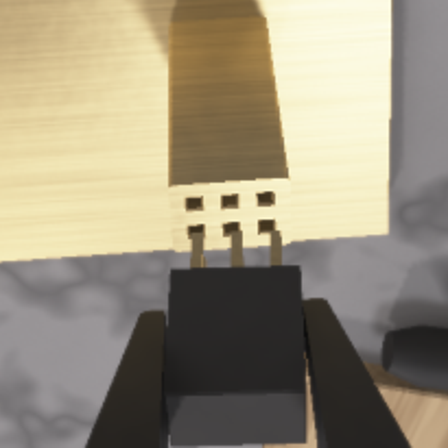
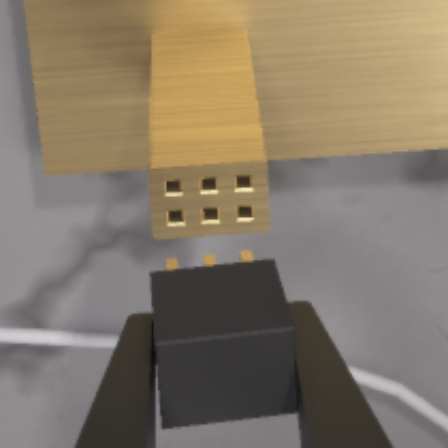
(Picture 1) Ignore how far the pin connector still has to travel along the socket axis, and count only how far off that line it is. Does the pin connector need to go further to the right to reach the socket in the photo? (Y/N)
N
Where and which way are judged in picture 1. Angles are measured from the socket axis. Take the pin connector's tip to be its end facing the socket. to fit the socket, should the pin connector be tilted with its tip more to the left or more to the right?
left
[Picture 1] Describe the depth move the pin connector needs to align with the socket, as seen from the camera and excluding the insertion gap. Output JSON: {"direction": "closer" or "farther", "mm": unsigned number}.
{"direction": "farther", "mm": 4.5}
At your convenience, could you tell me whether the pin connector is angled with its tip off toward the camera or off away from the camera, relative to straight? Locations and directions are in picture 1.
Toward
